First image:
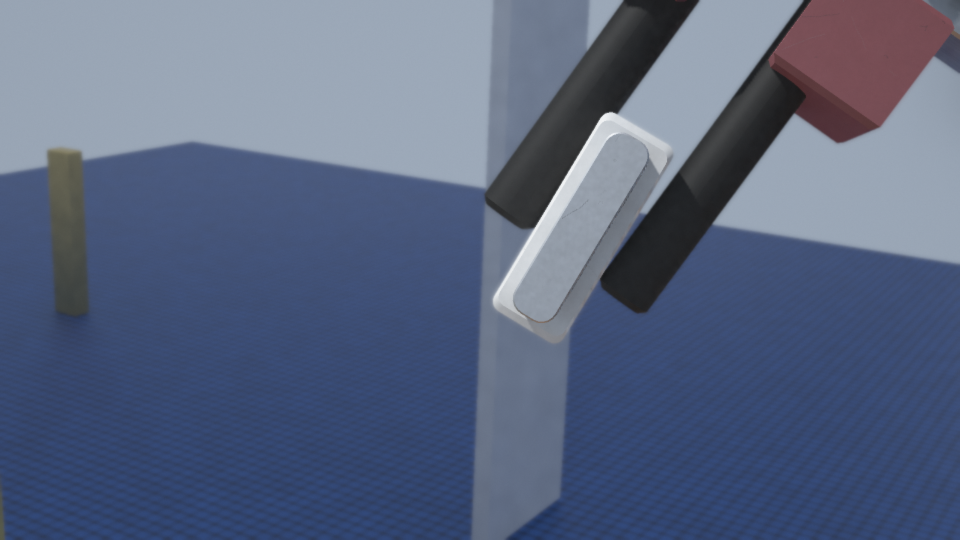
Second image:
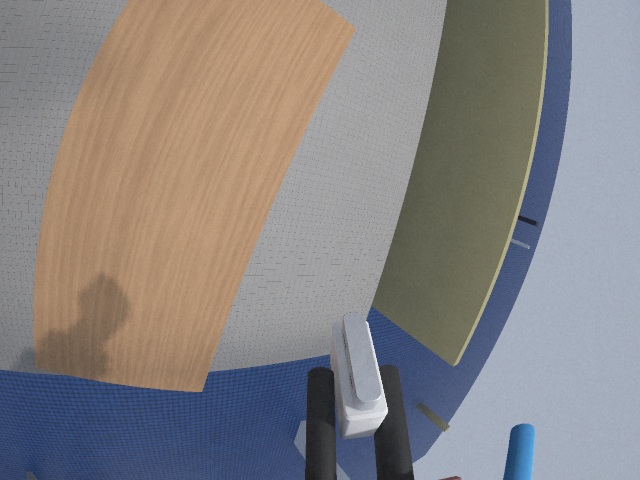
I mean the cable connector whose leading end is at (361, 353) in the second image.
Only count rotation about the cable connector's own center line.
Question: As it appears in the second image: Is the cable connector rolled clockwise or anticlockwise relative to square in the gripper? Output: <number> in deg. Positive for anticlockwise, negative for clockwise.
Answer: 5.1

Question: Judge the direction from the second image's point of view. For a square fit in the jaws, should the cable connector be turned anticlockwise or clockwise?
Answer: Clockwise

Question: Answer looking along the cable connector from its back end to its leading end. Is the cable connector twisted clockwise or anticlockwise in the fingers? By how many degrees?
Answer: Clockwise, 5.1°

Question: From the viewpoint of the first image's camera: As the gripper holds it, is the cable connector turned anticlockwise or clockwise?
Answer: Anticlockwise

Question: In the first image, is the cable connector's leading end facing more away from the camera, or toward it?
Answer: Toward
